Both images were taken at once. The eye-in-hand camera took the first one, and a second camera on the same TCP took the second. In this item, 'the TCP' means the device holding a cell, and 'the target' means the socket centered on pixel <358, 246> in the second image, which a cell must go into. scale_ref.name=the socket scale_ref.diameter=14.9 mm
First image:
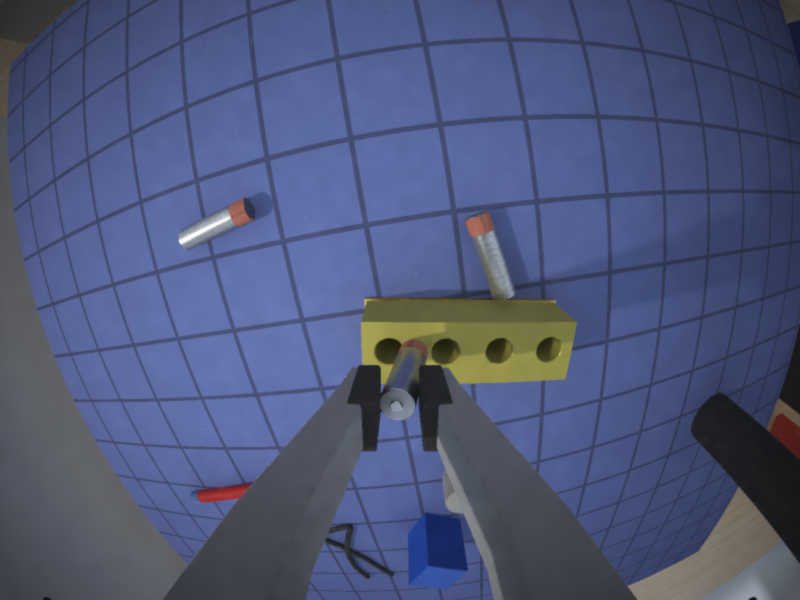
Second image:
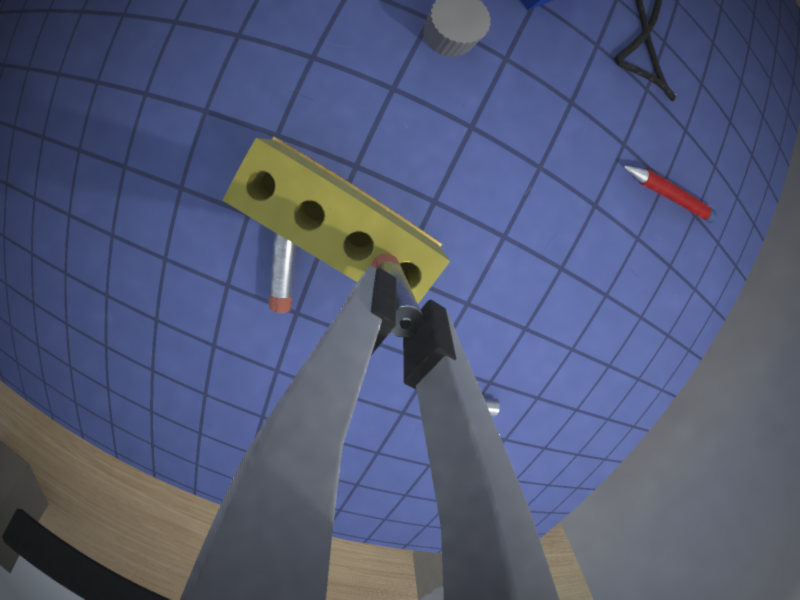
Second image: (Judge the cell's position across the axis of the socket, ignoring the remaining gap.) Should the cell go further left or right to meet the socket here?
left
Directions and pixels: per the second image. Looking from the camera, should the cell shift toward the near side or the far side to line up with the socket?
Near side
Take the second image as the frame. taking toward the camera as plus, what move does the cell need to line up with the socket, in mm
+10 mm
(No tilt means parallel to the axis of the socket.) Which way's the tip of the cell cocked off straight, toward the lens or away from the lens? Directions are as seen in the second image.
Toward
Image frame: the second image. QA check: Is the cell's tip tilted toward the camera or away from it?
The tip is tilted 7° toward the camera.
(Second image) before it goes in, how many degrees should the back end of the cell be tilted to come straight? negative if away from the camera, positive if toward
+7°
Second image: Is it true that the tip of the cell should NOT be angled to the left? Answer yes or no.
yes
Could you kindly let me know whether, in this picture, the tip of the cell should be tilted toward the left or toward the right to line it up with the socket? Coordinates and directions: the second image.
The tip should be tilted toward the right.
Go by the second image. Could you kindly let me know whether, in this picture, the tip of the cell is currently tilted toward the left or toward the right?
The tip is tilted toward the left.
